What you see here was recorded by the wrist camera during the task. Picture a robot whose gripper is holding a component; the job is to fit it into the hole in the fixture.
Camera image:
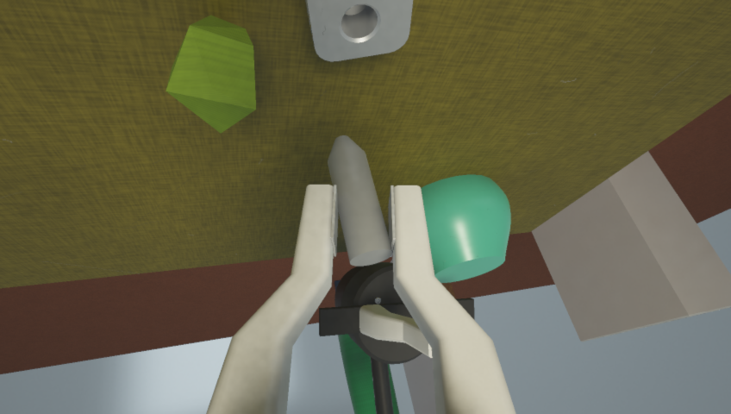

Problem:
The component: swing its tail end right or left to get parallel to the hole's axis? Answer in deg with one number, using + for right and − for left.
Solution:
-1

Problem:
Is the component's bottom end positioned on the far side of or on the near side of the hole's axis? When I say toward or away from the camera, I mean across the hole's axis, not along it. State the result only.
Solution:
far side

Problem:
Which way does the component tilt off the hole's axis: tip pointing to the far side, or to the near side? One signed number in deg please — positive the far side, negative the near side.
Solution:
-1

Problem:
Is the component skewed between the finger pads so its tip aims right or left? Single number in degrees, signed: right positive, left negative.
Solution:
-13

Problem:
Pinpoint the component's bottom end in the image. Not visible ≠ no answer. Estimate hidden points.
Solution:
[342, 140]

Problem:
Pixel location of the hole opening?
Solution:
[360, 24]

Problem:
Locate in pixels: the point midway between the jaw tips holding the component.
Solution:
[363, 196]

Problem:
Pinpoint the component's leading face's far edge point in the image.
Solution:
[343, 144]

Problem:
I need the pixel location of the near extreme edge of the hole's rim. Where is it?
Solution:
[356, 7]

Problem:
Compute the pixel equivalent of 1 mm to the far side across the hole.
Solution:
2.3

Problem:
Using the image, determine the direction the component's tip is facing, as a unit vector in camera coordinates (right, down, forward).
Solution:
[-0.22, -0.88, 0.42]

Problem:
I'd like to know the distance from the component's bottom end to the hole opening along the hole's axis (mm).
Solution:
40.9 mm

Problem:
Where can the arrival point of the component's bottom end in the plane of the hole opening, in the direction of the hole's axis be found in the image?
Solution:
[324, 61]

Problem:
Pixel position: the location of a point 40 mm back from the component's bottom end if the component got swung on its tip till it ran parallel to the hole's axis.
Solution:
[364, 240]

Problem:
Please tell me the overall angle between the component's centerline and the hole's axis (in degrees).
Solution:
2°
